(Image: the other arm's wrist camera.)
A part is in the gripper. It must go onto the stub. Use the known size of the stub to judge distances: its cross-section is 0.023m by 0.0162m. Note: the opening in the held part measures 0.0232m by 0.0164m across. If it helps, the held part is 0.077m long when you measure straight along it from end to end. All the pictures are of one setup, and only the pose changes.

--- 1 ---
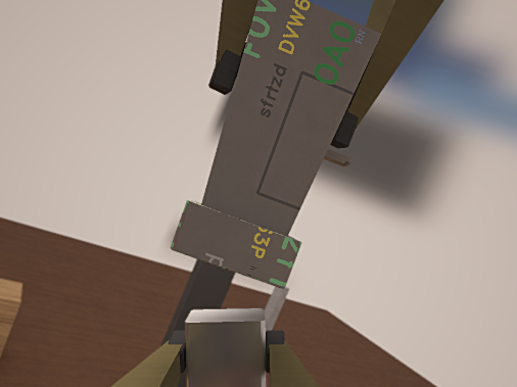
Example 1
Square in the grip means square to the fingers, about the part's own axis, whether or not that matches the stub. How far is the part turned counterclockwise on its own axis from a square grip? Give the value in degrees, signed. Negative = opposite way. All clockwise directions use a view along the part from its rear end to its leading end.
-14
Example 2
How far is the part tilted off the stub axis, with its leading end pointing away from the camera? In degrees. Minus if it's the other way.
2
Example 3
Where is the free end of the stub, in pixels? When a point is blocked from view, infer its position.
(226, 315)
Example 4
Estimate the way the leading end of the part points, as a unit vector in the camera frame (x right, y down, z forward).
[-0.35, 0.94, 0.06]

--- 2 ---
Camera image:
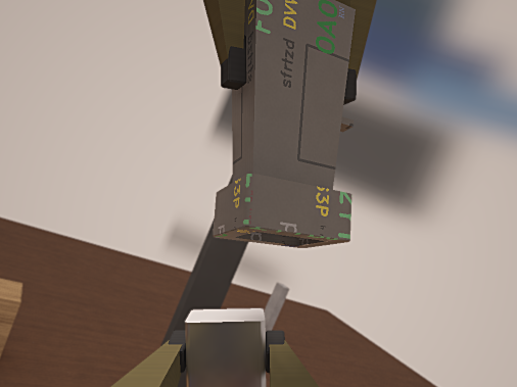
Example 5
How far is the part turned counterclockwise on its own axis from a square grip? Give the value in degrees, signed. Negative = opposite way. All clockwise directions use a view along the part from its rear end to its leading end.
1
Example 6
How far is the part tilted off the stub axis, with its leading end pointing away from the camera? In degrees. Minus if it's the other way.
-11
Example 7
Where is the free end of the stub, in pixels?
(226, 315)
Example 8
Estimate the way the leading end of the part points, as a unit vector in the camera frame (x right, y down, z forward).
[-0.06, 0.99, -0.12]

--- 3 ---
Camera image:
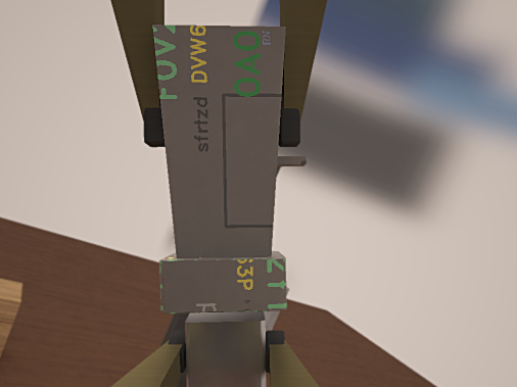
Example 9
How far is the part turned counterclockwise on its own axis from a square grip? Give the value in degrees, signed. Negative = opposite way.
0
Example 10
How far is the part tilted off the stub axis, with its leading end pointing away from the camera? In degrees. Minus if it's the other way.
0
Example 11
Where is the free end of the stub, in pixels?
(226, 315)
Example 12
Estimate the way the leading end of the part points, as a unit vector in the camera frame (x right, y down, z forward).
[0.01, 1.00, 0.07]
